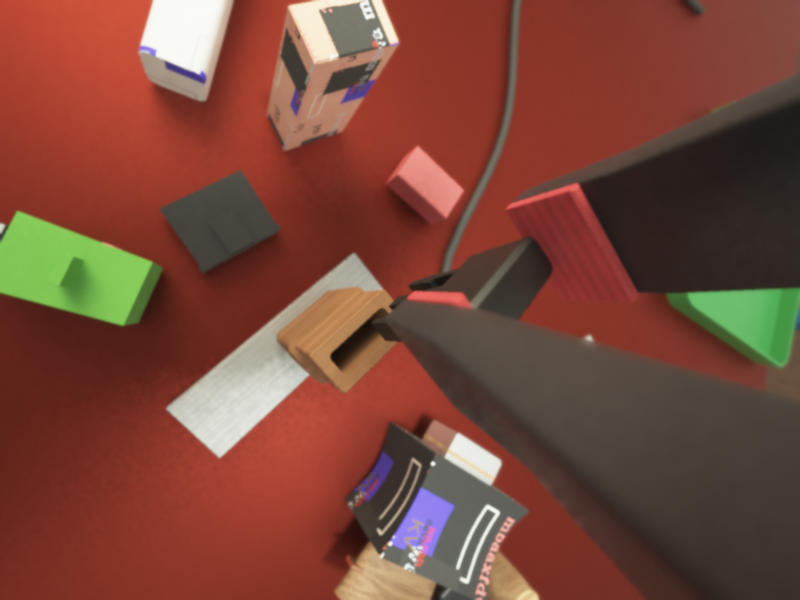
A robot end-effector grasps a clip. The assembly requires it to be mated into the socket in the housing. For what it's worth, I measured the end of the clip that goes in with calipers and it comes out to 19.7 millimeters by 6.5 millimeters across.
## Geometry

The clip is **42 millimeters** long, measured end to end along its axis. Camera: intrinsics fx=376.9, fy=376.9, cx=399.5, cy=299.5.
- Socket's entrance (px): (364, 340)
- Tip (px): (399, 310)
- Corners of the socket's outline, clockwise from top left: (327, 356), (382, 305), (398, 325), (345, 376)
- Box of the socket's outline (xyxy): [327, 305, 398, 376]
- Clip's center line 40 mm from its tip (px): (508, 290)
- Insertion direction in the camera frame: [-0.41, 0.01, 0.91]
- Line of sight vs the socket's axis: 20°
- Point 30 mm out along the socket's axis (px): (411, 352)
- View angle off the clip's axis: 30°
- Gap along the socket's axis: 7 mm
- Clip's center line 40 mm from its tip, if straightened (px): (492, 313)
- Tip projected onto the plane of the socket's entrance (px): (389, 310)
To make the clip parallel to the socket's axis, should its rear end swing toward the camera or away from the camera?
Toward
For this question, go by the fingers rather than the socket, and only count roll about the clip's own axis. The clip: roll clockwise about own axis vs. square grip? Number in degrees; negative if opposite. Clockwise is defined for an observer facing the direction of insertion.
0
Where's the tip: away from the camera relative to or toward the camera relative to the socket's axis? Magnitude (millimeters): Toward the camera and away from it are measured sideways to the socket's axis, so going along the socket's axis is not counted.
Away, 6 mm
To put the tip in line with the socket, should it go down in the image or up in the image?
Down
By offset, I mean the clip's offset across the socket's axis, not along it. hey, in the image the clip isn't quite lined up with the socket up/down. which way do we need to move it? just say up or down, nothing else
down
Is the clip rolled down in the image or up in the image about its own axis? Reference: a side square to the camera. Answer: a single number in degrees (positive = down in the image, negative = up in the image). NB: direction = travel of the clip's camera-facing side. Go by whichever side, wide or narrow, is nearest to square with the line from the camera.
32
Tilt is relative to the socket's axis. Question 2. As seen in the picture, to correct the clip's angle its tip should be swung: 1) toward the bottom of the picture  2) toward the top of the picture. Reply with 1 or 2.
2
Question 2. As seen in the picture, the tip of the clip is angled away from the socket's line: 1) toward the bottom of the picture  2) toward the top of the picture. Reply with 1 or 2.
1
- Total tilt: 8°
